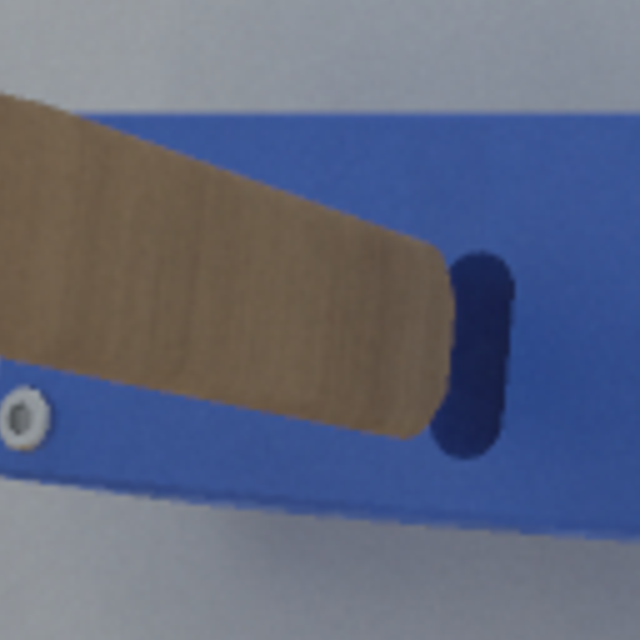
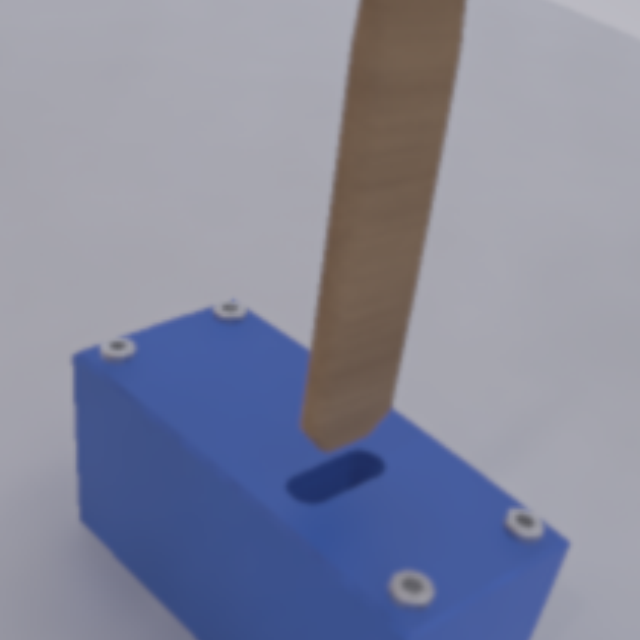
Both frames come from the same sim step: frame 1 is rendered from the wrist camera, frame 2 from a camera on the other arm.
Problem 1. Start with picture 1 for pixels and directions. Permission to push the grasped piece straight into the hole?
Yes. It's lined up and straight, so guide it straight in.
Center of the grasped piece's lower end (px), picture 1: (434, 346)
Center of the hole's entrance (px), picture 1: (471, 354)
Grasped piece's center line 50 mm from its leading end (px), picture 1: (74, 245)
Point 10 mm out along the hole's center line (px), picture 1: (417, 339)
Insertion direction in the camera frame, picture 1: [0.43, 0.25, 0.87]
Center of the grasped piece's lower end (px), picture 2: (342, 438)
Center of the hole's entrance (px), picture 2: (336, 475)
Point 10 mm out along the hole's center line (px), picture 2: (346, 420)
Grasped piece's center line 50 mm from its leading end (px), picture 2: (400, 95)
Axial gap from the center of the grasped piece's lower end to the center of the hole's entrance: 6.9 mm
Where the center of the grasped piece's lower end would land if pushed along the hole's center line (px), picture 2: (336, 476)
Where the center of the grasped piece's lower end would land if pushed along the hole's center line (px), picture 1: (471, 356)
